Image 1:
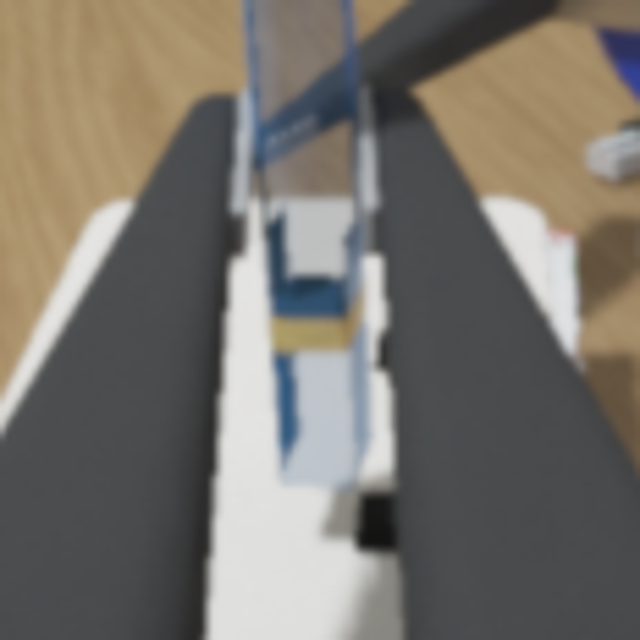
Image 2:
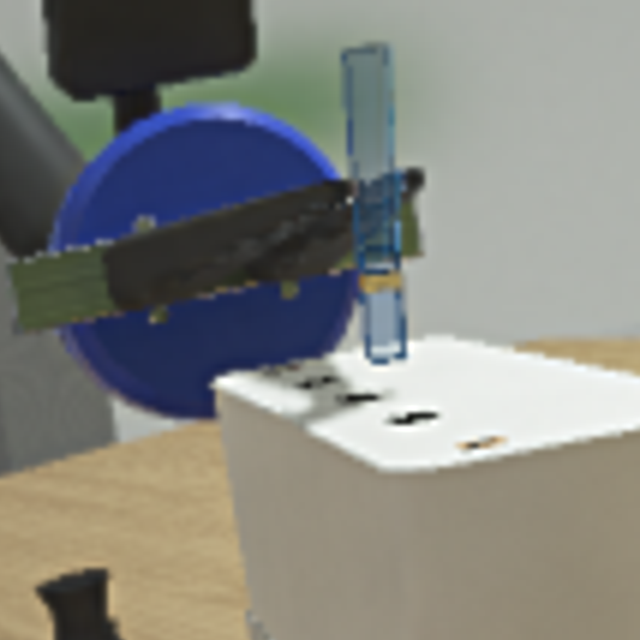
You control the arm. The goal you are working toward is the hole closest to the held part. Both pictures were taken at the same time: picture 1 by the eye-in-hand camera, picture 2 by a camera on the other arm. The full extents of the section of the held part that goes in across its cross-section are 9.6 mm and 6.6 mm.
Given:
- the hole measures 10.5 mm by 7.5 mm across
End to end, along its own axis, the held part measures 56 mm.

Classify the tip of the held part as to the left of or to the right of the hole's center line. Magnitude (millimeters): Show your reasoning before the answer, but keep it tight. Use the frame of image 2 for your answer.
Tip at (386, 359), hole at (358, 398)
Gap along the axis ≈ 6.0 mm
Pushed straight in, it lands at (390, 392)
Its miss has a component of 32.5 px right
Scale that way ≈ 5.58 px/mm
Offset = 32.5 / 5.58 = 5.8 mm
Final answer: Right, 5.8 mm
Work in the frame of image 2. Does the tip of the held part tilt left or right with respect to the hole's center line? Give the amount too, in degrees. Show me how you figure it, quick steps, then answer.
Tip at (386, 359)
50 mm back along its center line: (367, 80)
If it were straight, that would be at (355, 82)
The difference has a component of 12.1 px right
At about 5.77 px/mm, that's 12.1 / 5.77 = 2.1 mm
Its rear end leans asin(2.1 / 50) = 2° that way, so its tip points left
Final answer: Left, 2°
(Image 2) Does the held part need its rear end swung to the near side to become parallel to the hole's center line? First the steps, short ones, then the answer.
If it were straight, the held part would be seen about 83° from end-on
It's seen about 81° from end-on
Its rear end leans 83 - 81 = 2° to the near side, so its tip points to the far side
Final answer: No
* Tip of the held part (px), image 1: (327, 463)
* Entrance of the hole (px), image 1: (398, 522)
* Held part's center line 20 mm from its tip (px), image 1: (315, 250)
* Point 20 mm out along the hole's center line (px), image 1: (395, 321)
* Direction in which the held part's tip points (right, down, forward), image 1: [0.06, 0.98, 0.21]
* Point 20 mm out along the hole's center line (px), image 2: (344, 287)
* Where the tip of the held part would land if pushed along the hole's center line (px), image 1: (329, 521)
